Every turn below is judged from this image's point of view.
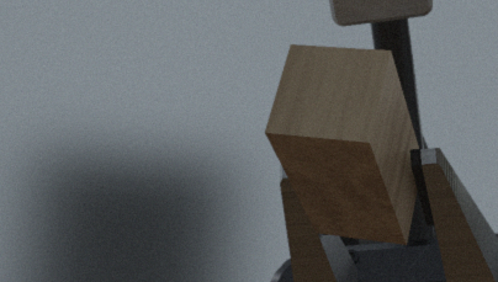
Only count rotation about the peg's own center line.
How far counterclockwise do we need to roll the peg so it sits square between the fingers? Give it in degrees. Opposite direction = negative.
+14
